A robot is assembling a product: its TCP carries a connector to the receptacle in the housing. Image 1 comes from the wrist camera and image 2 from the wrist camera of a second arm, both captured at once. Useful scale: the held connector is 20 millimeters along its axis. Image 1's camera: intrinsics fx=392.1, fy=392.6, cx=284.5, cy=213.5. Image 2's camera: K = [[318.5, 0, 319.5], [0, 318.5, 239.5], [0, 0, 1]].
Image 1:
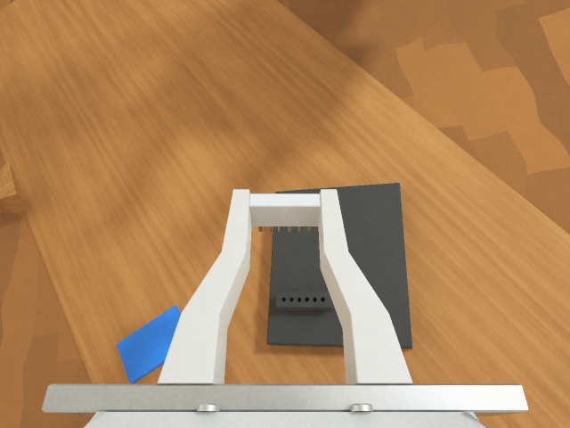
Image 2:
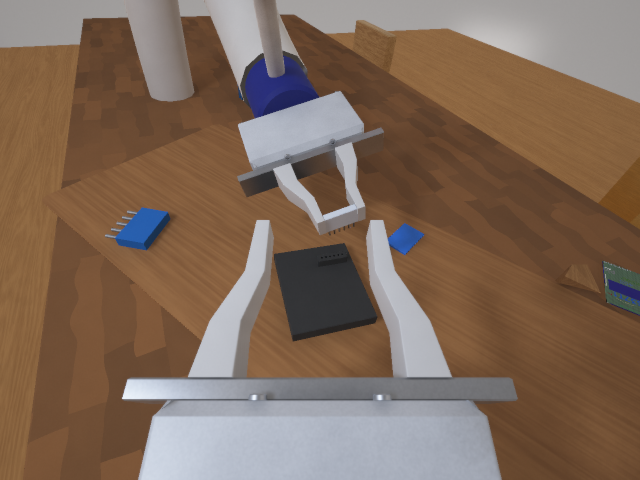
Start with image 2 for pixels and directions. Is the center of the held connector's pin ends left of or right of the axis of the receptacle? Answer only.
Right
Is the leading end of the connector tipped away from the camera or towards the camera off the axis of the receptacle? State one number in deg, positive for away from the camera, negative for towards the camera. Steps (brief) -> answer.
Leading end at x=342, y=230
20 mm back along its center line: x=339, y=212
If it were straight, that would be at x=345, y=207
The difference has a component of 4.5 px towards the camera
At about 1.02 px/mm, that's 4.5 / 1.02 = 4.4 mm
Its tail end leans asin(4.4 / 20) = 13° that way, so its leading end points away from the camera
Answer: 13
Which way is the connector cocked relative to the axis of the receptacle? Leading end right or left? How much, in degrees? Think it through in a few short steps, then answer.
Leading end at x=342, y=230
20 mm back along its center line: x=339, y=212
If it were straight, that would be at x=345, y=207
The difference has a component of 5.2 px left
At about 1.59 px/mm, that's 5.2 / 1.59 = 3.3 mm
Its tail end leans asin(3.3 / 20) = 9° that way, so its leading end points right
Answer: Right, 9°
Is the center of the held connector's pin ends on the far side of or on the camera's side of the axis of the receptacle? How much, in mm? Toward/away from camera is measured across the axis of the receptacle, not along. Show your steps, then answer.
Image 2: leading end at x=342, y=230, receptacle at x=332, y=255
Image 1: leading end at x=285, y=230, receptacle at x=302, y=299
Let g be the gap along the axis, d the offset away from image 2's camera, and s the offset to the right in image 2
s ≈ 4.2 mm
In image 2 it looks 18.0 mm out along the axis: 0.67 g + 0.74 d - 0.01 s = 18.0
In image 1 it looks -13.8 mm across the axis (down is positive): 0.96 d + 0.28 s = -13.8
Solving: g = 44.2 mm, d = -15.6 mm
Answer: Camera's side, 15.6 mm
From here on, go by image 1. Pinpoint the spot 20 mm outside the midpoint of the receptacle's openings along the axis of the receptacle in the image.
x=292, y=290
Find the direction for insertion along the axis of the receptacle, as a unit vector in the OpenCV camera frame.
[0.25, 0.38, 0.89]
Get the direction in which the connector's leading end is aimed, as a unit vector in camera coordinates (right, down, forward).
[0.00, 0.50, 0.87]
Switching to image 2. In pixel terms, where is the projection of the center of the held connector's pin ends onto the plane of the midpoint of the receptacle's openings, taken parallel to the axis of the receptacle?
x=335, y=271
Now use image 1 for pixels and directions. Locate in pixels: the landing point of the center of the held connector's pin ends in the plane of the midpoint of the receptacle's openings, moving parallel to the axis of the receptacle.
x=309, y=263
